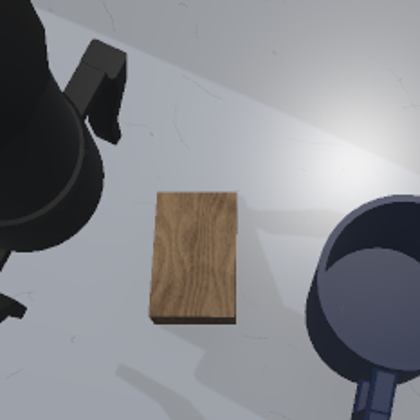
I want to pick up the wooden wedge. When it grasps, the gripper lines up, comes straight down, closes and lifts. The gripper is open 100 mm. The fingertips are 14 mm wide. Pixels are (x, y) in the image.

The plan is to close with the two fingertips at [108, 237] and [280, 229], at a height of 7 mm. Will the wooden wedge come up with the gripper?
Yes
